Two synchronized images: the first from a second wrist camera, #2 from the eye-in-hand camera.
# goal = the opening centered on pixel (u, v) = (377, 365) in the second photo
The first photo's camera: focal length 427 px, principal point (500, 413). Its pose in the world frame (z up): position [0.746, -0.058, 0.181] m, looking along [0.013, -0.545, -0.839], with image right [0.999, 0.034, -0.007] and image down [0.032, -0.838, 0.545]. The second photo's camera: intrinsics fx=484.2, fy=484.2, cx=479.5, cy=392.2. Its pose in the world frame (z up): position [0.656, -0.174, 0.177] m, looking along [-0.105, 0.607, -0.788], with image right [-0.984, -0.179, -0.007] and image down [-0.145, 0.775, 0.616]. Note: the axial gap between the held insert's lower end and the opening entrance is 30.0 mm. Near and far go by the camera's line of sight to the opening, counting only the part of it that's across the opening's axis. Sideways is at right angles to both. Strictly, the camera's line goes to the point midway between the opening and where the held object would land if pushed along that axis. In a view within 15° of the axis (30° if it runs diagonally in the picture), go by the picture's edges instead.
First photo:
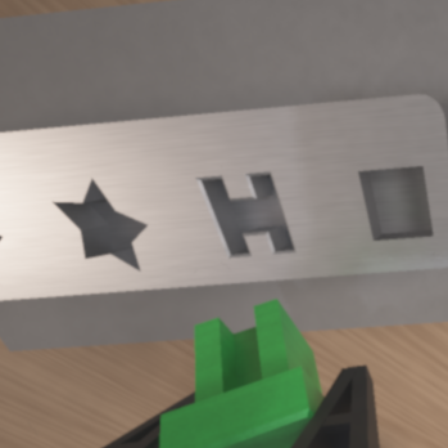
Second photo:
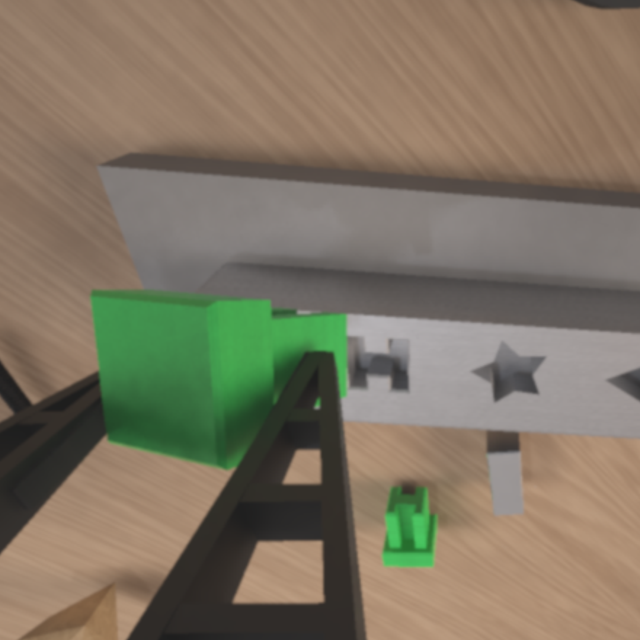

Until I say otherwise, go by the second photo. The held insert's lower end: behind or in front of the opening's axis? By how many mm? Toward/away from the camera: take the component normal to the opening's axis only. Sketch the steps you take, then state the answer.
The second photo: tip at (314, 351), opening at (377, 365)
The first photo: tip at (258, 336), opening at (248, 217)
Let g be the gap along the axis, d the offset away from the second photo's camera, and s the offset to the right in the second photo
s ≈ -16.8 mm
In the second photo it looks 1.0 mm out along the axis: 0.6 g + 0.8 d + 0.07 s = 1.0
In the first photo it looks 11.8 mm out along the axis: 0.5 g - 0.47 d + 0.73 s = 11.8
Solving: g = 29.7 mm, d = -19.6 mm
=> 19.6 mm in front
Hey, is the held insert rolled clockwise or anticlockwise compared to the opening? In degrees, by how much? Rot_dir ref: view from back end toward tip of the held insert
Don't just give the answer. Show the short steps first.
Across its tip, its midline runs from (314, 315) to (315, 386)
Matched to the opening, that would run from (317, 315) to (312, 385)
So it's rolled about 5° anticlockwise
=> 5 degrees anticlockwise
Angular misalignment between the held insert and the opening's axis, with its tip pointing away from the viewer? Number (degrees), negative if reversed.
15
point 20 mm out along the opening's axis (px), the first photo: (207, 230)
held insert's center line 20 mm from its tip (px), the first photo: (265, 394)
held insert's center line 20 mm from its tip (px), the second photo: (251, 362)
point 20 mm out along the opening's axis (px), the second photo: (365, 404)
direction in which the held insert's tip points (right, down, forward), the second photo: [0.33, -0.19, 0.92]
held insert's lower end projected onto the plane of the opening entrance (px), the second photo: (343, 294)
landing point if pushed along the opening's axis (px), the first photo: (304, 299)
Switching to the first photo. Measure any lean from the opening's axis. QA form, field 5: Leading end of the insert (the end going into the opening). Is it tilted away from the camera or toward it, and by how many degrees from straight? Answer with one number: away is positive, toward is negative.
13°
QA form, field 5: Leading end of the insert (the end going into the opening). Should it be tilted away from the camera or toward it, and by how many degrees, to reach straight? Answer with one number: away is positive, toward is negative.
-13°
